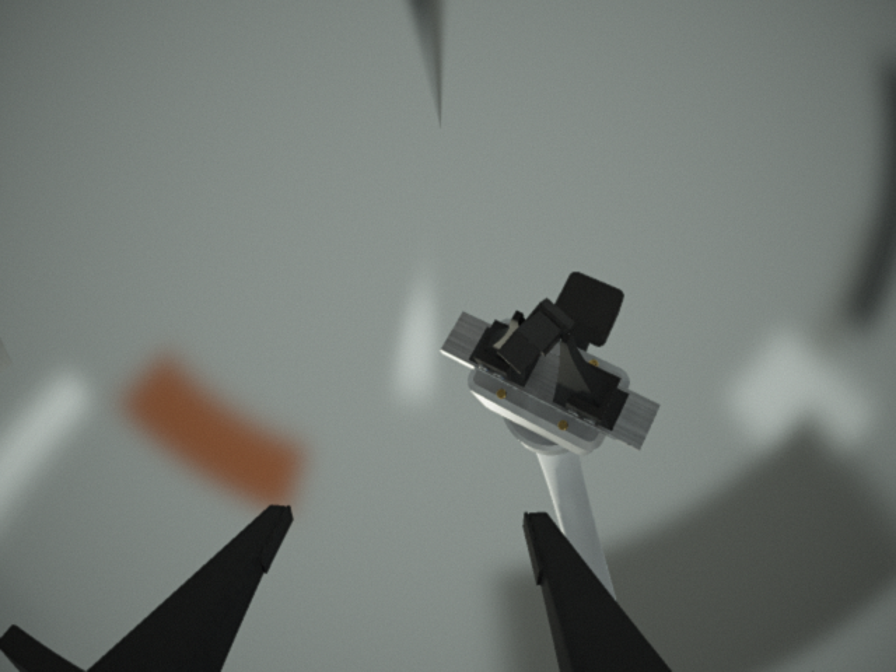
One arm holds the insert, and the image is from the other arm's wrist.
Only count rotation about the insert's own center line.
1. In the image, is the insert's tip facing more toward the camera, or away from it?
Toward

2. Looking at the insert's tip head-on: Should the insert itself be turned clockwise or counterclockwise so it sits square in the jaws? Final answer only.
Counterclockwise
